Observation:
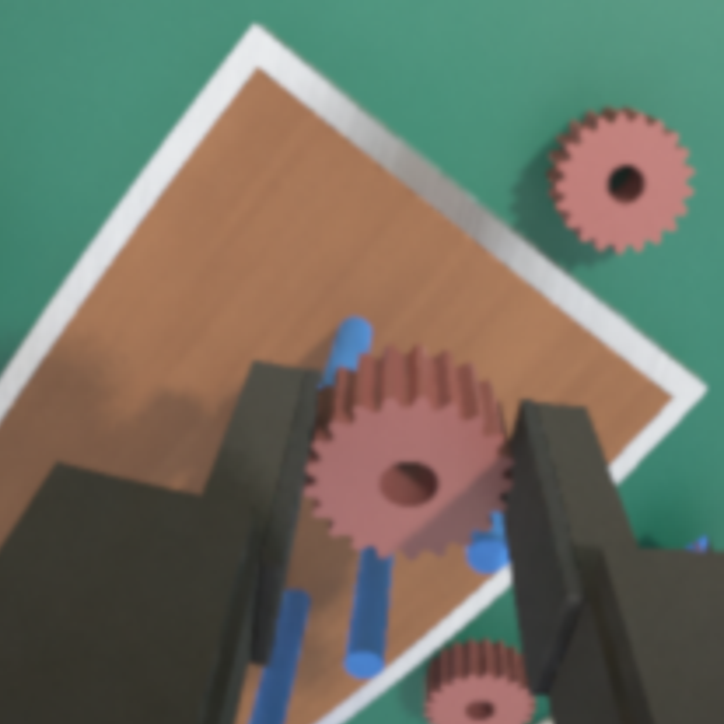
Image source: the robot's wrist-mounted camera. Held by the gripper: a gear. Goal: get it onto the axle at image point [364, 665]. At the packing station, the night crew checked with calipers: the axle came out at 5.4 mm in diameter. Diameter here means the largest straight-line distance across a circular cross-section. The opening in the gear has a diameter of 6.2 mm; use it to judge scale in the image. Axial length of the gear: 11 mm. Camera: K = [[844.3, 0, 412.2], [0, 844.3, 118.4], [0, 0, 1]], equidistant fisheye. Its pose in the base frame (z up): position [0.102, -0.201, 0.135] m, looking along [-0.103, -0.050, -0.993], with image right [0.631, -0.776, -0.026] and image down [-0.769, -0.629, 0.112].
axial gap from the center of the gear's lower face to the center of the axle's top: 1.5 mm
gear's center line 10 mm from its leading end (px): (409, 478)
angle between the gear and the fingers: 2°
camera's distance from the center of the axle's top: 12.3 cm
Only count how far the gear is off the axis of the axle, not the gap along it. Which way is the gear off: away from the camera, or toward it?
toward
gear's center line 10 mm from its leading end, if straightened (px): (404, 469)
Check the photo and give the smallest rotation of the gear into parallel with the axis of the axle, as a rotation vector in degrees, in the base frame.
[-6, 3, 0]
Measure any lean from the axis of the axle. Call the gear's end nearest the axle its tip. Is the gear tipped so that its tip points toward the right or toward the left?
Its tip points toward the left.
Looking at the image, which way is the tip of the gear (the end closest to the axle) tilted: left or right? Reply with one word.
left
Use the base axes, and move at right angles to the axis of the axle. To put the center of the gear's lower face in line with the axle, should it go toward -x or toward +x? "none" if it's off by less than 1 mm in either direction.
-x
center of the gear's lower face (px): (407, 426)
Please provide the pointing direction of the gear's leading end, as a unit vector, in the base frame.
[0.06, 0.11, -0.99]
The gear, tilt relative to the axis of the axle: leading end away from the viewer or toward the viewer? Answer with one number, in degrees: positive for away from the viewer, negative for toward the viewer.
-6
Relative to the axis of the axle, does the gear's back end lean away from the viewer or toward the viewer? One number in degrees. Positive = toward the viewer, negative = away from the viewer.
-6
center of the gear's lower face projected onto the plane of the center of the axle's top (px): (408, 420)
